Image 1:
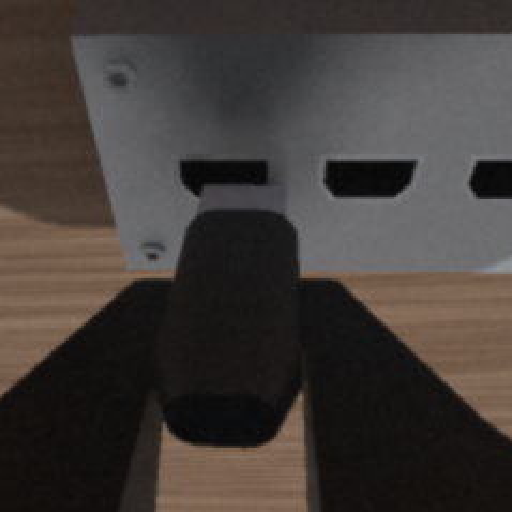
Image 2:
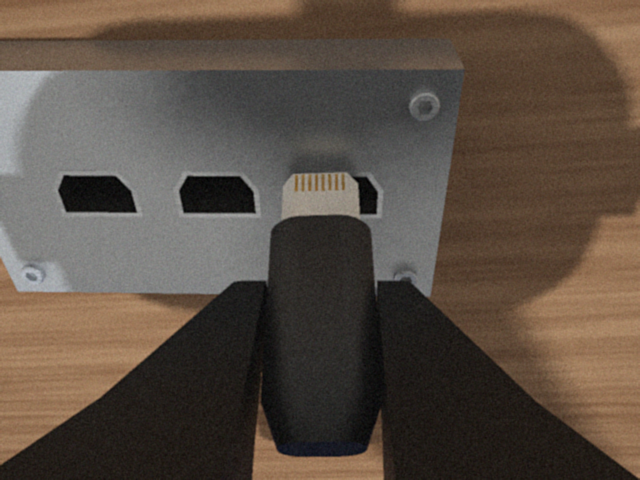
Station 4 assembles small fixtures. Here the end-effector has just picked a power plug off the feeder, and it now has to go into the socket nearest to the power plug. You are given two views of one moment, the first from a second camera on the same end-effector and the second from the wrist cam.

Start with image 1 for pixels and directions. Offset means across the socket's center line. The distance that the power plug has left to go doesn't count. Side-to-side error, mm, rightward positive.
3.4 mm
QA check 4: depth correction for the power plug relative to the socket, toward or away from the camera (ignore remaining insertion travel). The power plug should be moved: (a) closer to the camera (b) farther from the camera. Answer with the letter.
a
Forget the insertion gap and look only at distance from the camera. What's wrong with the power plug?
Too far from the camera.
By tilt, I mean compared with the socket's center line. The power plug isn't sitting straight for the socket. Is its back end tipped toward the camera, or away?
Toward
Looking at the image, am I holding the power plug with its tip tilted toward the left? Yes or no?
No
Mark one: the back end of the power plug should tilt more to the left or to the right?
right
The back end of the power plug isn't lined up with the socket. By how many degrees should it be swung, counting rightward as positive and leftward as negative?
+2.7°
